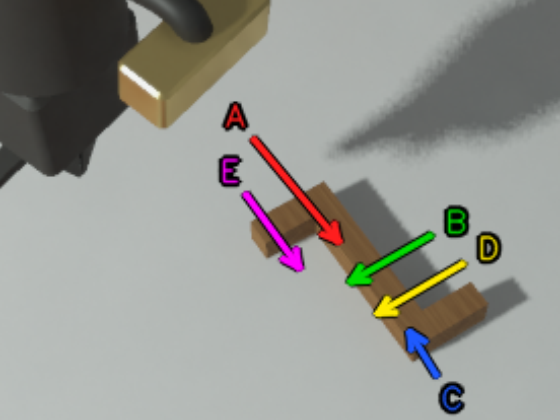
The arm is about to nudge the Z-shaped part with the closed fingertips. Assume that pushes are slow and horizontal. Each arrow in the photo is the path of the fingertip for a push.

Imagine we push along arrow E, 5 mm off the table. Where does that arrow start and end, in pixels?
From (246, 194) to (299, 267)

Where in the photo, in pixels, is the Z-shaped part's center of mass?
(367, 270)

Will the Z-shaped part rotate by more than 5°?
Yes
